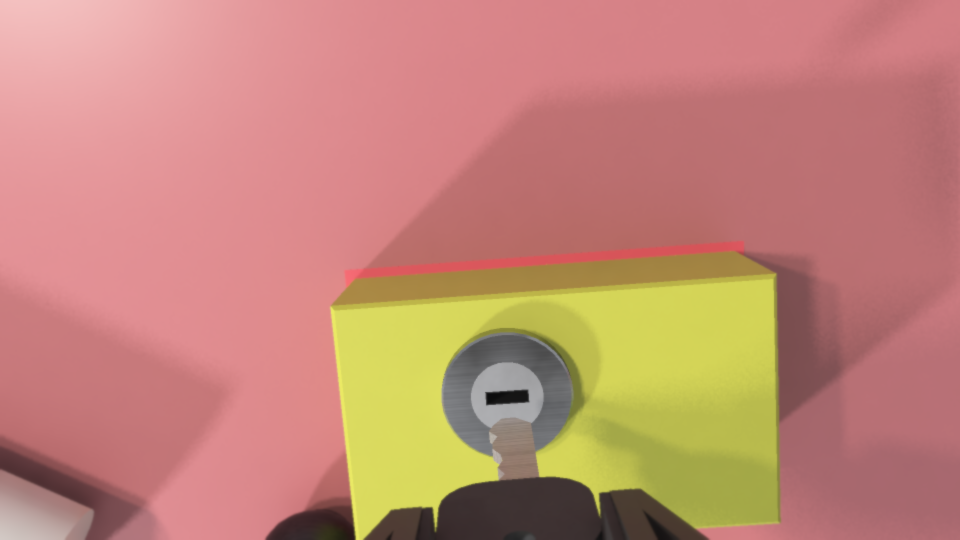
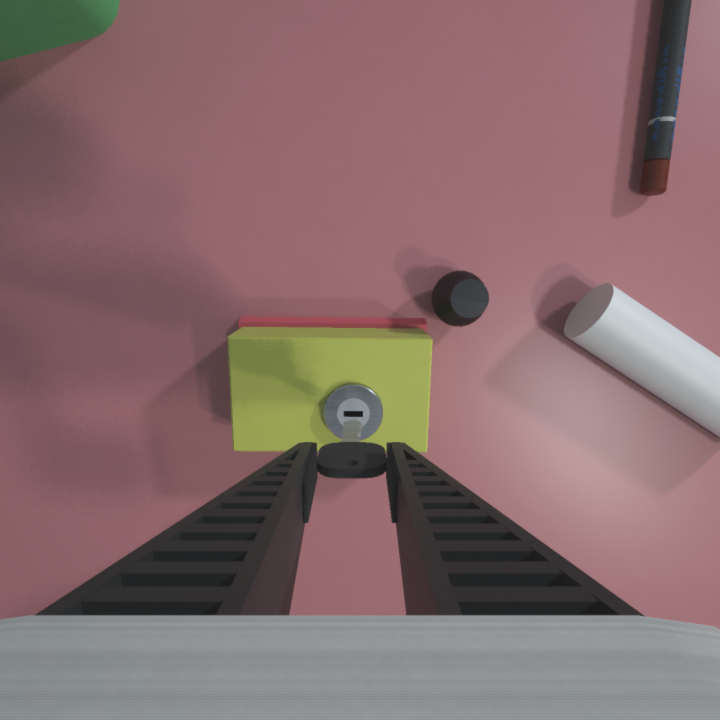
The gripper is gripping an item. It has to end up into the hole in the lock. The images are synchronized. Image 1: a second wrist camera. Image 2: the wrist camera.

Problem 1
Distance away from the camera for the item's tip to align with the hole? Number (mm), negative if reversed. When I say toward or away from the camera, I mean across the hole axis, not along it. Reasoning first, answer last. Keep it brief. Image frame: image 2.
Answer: Image 2: leading end at (353, 422), hole at (353, 413)
Image 1: leading end at (508, 423), hole at (507, 397)
Let g be the gap along the axis, d the offset away from image 2's camera, and s the offset to the right in image 2
s ≈ 0.0 mm
In image 2 it looks 3.2 mm out along the axis: 0.33 g + 0.95 d = 3.2
In image 1 it looks 4.4 mm out along the axis: 0.32 g - 0.95 d + 0.05 s = 4.4
Solving: g = 11.7 mm, d = -0.7 mm
So: 0.7
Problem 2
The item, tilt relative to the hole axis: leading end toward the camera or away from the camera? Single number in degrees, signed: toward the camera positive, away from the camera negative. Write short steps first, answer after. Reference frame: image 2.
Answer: If it were straight, the item would be seen about 20° from end-on
It's seen about 19° from end-on
Its back end leans 20 - 19 = 1° toward the camera, so its leading end points away from the camera
So: -1
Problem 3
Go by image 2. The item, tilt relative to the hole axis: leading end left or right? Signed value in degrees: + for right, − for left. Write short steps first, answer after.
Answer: Leading end at (353, 422)
30 mm back along its center line: (352, 452)
If it were straight, that would be at (353, 454)
The difference has a component of 1.6 px left
At about 3.12 px/mm, that's 1.6 / 3.12 = 0.5 mm
Its back end leans asin(0.5 / 30) = 1° that way, so its leading end points right
So: 1
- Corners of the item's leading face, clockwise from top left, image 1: (501, 418), (514, 417), (515, 428), (502, 429)
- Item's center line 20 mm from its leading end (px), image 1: (513, 474)
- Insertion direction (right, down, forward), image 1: [0.02, -0.17, 0.98]
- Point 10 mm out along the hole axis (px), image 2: (353, 422)
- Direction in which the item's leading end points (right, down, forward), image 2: [0.00, -0.19, 0.98]
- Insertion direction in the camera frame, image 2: [-0.02, -0.21, 0.98]
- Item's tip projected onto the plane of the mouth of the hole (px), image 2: (353, 412)
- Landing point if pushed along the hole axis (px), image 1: (507, 400)
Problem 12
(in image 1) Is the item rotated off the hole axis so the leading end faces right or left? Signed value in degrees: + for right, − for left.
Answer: -1
